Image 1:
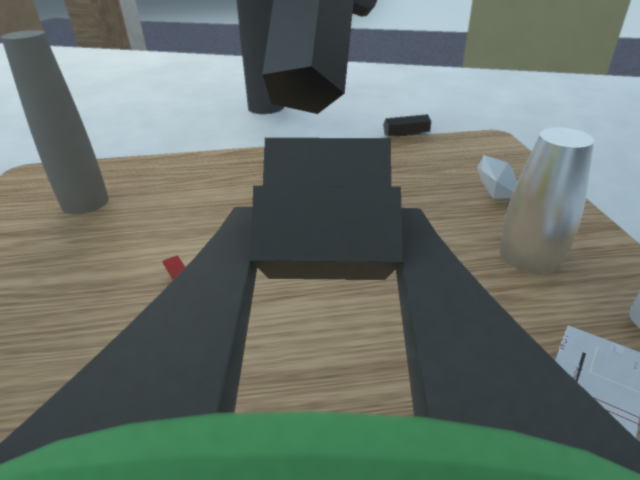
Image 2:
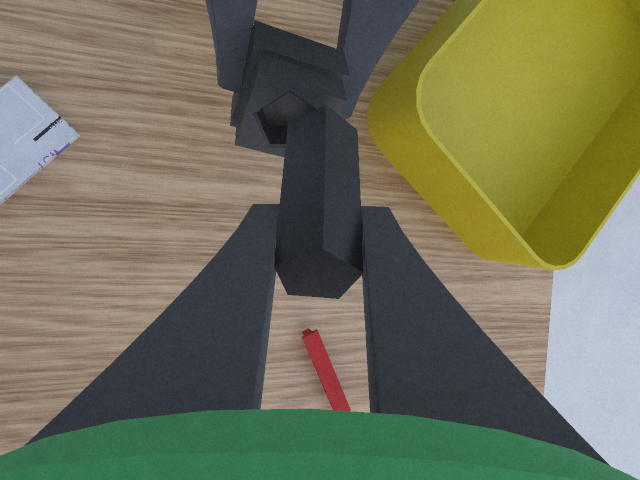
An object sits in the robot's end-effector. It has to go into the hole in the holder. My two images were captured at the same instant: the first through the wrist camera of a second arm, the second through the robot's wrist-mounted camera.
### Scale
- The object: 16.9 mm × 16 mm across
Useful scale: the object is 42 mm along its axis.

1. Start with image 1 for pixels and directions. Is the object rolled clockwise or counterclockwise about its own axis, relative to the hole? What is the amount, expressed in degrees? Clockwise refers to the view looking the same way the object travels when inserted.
3° clockwise
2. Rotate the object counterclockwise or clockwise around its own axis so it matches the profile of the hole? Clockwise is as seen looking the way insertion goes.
counterclockwise
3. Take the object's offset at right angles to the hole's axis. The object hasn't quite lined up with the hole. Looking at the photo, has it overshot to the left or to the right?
It has overshot to the left.
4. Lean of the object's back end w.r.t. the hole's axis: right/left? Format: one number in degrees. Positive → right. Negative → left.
5
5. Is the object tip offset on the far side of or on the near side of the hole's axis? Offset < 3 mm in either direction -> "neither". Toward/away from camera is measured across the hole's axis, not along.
near side
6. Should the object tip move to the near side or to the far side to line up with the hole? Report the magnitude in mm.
7 mm to the far side
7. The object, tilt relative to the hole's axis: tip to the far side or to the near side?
near side
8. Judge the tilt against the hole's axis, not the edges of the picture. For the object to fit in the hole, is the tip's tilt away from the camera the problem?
No
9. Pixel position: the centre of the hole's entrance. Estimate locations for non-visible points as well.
(327,160)
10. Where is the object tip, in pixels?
(301,91)
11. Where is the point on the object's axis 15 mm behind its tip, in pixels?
(309,30)
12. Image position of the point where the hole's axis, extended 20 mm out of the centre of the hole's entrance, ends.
(328,76)
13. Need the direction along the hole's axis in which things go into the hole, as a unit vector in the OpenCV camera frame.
[-0.01, 0.98, -0.21]
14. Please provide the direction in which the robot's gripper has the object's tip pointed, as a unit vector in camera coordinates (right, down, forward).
[-0.10, 0.96, -0.27]
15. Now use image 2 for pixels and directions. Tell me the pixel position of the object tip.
(321,135)
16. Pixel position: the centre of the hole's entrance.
(289,123)
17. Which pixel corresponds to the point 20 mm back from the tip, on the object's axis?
(319,193)
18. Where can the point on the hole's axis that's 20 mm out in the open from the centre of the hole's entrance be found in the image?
(292,173)
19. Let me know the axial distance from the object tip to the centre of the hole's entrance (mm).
12
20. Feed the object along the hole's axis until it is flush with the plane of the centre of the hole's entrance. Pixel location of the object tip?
(317,107)
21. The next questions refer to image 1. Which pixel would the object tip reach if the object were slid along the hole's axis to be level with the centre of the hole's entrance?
(300,146)
